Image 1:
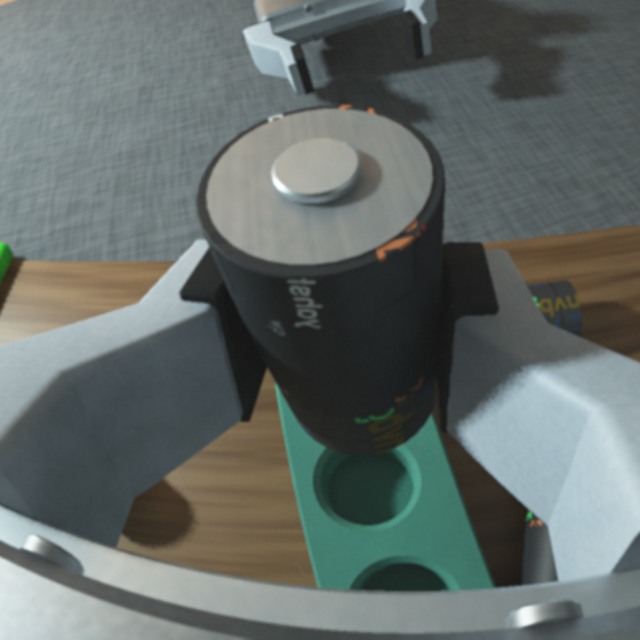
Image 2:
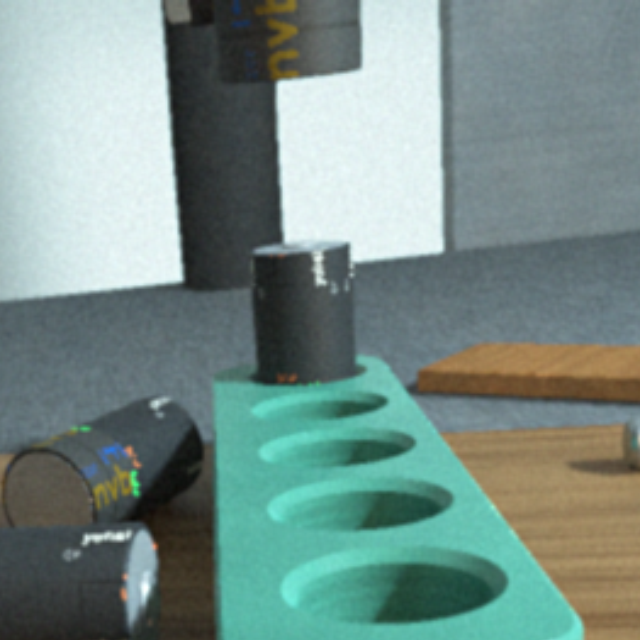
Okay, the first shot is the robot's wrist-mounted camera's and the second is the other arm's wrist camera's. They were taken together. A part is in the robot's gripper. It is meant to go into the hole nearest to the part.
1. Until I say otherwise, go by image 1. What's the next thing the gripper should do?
Tilt the part's rear end 3 degrees toward the bottom of the picture, pivoting on its leading end. Shift the part 4.3 mm to the left and 4.0 mm toward the bottom of the picture. Then guide it straight in.
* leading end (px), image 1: (362, 387)
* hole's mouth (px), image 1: (366, 480)
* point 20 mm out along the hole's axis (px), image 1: (360, 466)
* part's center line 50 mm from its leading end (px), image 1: (317, 173)
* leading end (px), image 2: (290, 77)
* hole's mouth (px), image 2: (336, 446)
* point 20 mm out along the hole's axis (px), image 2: (331, 347)
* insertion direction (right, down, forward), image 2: [0.10, 0.93, 0.35]
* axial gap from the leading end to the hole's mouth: 69.4 mm
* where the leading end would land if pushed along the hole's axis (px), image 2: (311, 451)
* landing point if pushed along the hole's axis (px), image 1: (381, 468)
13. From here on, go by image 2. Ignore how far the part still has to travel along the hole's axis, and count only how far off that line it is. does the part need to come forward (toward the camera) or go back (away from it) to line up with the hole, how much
back, 3.0 mm
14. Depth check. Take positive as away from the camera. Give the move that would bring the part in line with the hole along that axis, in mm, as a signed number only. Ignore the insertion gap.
+3.0
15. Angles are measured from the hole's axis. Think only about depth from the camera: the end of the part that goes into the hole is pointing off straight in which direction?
Away from the camera
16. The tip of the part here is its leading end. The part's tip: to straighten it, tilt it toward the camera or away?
Toward, by 4°.
